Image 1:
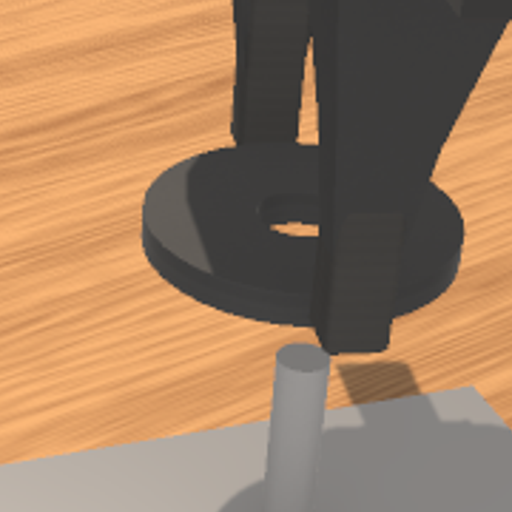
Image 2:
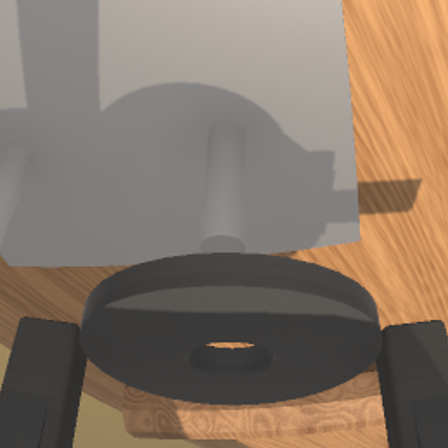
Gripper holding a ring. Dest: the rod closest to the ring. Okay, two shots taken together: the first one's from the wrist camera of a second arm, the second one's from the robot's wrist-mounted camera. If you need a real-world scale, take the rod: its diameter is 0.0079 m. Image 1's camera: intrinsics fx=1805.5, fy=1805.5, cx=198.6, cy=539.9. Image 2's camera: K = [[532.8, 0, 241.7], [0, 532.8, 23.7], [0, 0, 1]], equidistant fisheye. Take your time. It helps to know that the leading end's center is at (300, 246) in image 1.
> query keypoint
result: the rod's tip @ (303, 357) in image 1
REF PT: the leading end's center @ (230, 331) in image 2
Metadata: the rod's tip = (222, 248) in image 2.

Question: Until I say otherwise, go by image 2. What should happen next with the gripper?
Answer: It's lined up and straight, so slide it straight on.
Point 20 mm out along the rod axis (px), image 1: (316, 232)
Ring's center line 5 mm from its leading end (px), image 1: (303, 213)
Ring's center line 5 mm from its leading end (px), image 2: (230, 360)
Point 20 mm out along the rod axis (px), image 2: (219, 351)
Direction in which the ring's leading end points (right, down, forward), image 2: [0.00, -0.51, 0.86]
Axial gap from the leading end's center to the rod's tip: 17.1 mm
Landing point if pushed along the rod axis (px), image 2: (232, 243)
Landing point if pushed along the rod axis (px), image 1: (289, 351)
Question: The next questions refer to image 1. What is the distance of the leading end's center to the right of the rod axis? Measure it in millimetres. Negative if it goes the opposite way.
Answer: -2.1
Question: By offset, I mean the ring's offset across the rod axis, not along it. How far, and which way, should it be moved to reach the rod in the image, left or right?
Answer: 2.1 mm right
